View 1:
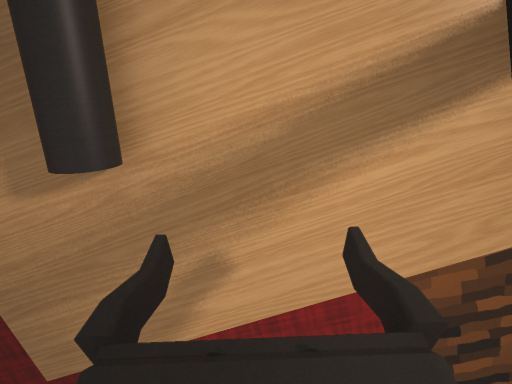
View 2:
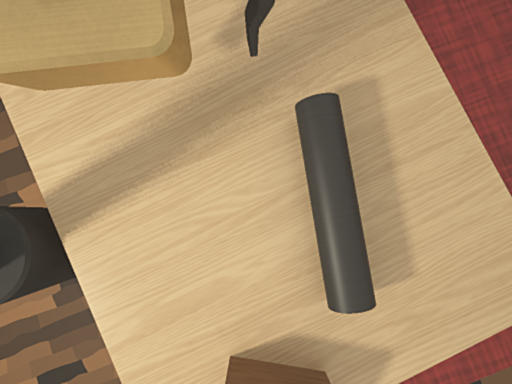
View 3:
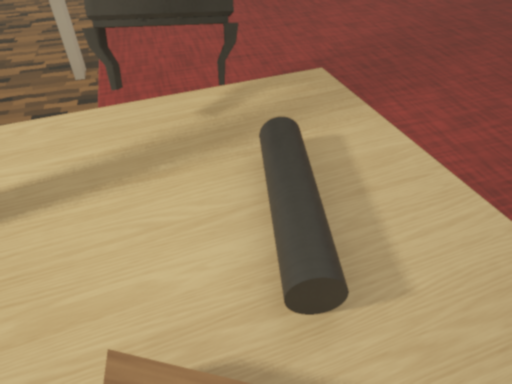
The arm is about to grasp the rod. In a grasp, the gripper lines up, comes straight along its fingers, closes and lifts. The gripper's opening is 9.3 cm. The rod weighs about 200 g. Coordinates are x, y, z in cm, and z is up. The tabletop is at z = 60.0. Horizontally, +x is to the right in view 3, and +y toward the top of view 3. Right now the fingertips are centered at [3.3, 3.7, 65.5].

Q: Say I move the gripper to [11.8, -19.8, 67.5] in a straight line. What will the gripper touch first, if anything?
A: Nothing
